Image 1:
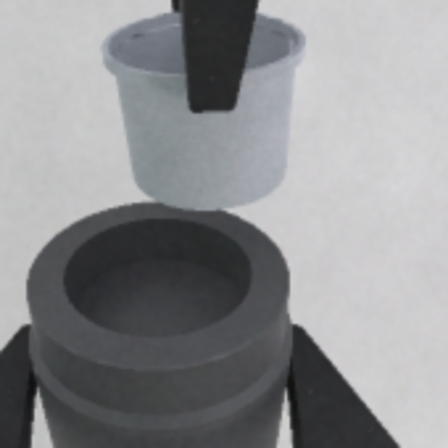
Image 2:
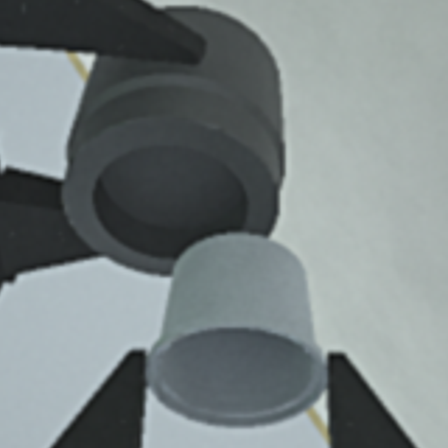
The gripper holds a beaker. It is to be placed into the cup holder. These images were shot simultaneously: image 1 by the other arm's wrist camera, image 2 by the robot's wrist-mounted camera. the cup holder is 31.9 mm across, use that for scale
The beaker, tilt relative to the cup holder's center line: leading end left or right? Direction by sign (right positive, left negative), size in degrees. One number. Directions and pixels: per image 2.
1
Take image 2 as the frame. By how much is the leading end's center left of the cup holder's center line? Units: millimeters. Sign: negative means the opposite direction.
-15.0
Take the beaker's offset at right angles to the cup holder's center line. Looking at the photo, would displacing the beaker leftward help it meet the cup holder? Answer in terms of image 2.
Yes
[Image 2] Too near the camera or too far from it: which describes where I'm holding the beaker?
Too far from it.
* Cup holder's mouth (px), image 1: [157, 271]
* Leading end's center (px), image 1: [209, 167]
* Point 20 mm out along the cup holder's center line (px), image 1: [152, 167]
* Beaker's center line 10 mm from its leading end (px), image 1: [207, 116]
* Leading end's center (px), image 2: [239, 283]
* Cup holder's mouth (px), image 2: [169, 206]
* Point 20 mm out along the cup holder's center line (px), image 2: [161, 281]
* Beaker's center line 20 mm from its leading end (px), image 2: [237, 363]
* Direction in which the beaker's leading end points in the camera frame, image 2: [0.02, -0.68, 0.73]
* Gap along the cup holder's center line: 11.4 mm
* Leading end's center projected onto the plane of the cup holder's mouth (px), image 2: [240, 242]
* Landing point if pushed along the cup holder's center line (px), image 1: [209, 220]
